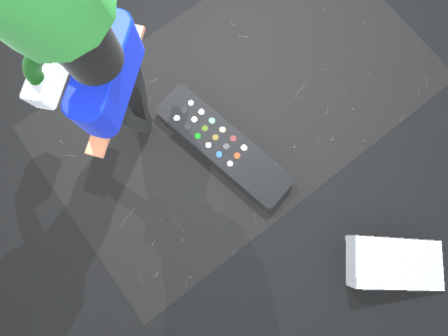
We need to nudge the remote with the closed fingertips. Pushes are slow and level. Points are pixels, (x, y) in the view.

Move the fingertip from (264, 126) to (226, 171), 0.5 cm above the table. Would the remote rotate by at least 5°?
Yes.
